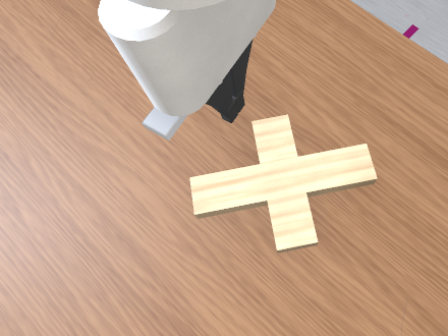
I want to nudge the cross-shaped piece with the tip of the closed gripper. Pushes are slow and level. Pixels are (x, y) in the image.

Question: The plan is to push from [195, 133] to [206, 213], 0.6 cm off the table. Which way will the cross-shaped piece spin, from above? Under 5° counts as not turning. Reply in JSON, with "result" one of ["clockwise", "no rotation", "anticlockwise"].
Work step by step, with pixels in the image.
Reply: In the image, it goes mostly down.
The center of mass is at [282, 180].
The push's line passes left of the center of mass.
Pushing down, left of the center of mass, turns it counterclockwise.
Answer: {"result": "anticlockwise"}
